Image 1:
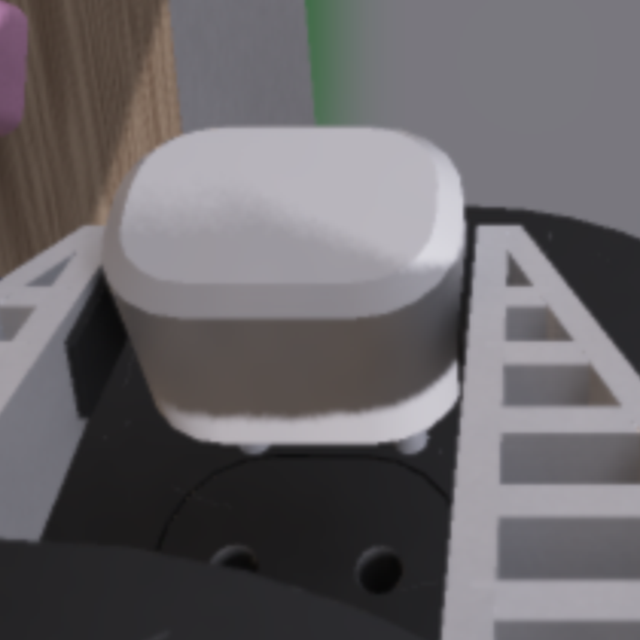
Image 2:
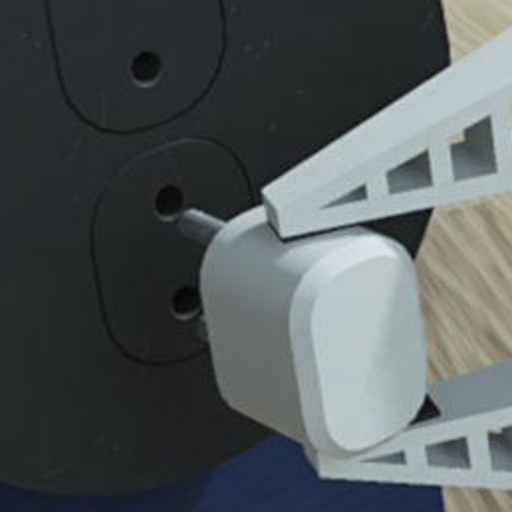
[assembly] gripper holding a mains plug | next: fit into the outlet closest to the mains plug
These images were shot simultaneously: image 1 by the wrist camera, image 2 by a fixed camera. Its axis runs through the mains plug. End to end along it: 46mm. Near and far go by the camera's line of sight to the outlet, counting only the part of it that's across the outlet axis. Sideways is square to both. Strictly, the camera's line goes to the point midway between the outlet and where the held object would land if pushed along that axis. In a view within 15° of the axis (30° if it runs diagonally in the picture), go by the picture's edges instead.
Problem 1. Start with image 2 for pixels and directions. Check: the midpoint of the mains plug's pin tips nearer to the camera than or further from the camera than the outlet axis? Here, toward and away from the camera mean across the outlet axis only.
nearer
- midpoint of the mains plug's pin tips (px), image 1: (333, 439)
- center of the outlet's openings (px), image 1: (306, 569)
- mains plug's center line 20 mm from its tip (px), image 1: (313, 350)
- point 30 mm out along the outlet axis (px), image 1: (274, 455)
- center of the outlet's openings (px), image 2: (178, 252)
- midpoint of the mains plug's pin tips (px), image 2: (196, 273)
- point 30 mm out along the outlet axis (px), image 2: (281, 298)
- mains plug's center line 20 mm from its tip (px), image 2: (268, 306)
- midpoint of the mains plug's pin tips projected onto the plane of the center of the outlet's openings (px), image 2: (134, 245)
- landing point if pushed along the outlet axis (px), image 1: (348, 510)
